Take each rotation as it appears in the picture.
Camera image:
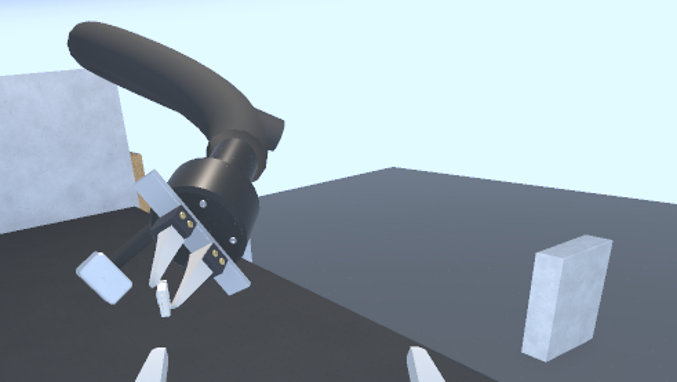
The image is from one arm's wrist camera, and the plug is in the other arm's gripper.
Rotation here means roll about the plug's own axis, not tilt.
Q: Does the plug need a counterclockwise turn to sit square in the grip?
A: yes
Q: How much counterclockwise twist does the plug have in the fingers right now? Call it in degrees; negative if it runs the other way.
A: -32
